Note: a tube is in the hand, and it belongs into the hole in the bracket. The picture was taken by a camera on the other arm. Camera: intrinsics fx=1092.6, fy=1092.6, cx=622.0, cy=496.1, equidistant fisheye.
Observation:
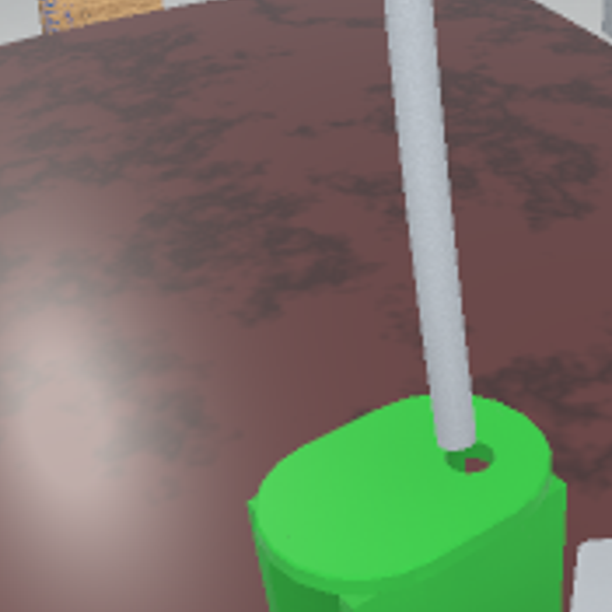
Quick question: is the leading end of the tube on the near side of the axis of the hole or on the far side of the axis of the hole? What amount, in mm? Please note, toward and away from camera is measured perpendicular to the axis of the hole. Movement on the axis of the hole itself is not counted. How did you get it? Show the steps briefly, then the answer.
Tip at (456, 439), hole at (469, 456)
Gap along the axis ≈ 5.4 mm
Pushed straight in, it lands at (457, 471)
Its miss has a component of 13.9 px to the near side
Scale that way ≈ 4.71 px/mm
Offset = 13.9 / 4.71 = 3.0 mm
Final answer: near side, 3.0 mm

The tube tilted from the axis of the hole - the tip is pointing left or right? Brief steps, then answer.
Tip at (456, 439)
50 mm back along its center line: (414, 62)
If it were straight, that would be at (452, 74)
The difference has a component of 39.4 px left
At about 9.13 px/mm, that's 39.4 / 9.13 = 4.3 mm
Its upper end leans asin(4.3 / 50) = 5° that way, so its tip points right
Final answer: right

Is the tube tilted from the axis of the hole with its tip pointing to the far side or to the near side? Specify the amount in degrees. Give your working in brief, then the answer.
If it were straight, the tube would be seen about 52° from end-on
It's seen about 59° from end-on
Its upper end leans 59 - 52 = 7° to the far side, so its tip points to the near side
Final answer: near side, 7 degrees
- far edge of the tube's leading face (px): (456, 429)
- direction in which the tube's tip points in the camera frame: [0.03, 0.82, 0.58]
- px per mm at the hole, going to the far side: 4.6
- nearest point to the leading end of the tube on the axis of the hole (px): (469, 425)
